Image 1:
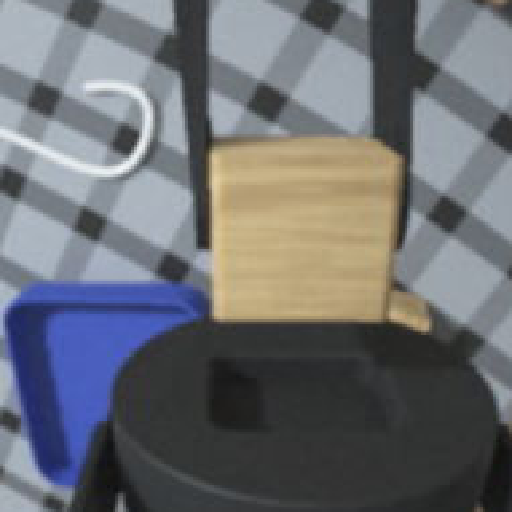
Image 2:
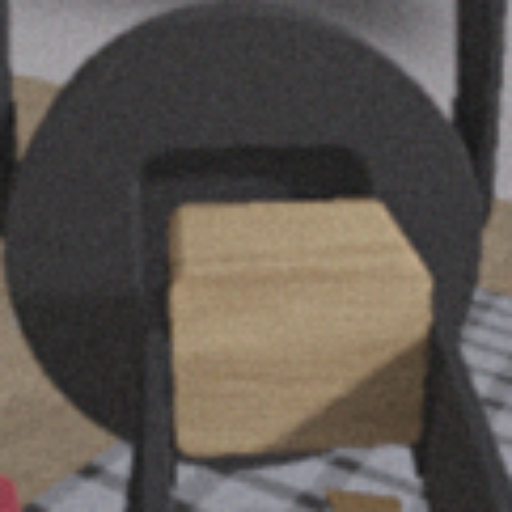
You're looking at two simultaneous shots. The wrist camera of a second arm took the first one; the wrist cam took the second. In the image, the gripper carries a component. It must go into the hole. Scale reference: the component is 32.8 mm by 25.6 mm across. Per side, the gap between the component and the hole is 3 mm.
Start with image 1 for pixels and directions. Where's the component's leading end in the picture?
[296, 294]
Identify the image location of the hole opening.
[302, 386]
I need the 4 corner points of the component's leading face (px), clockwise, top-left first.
[214, 273], [365, 274], [391, 322], [212, 321]
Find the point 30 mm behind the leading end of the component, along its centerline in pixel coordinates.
[301, 145]
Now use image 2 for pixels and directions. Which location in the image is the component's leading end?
[278, 282]
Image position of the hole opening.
[253, 241]
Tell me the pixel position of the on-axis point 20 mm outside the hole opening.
[263, 281]
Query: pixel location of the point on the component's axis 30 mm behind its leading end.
[301, 364]
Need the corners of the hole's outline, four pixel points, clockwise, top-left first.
[136, 156], [365, 150], [360, 322], [144, 329]
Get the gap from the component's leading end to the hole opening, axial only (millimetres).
21 mm
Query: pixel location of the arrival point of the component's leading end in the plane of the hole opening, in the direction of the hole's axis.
[266, 239]
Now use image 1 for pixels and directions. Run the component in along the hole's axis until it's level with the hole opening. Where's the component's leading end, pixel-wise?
[292, 387]
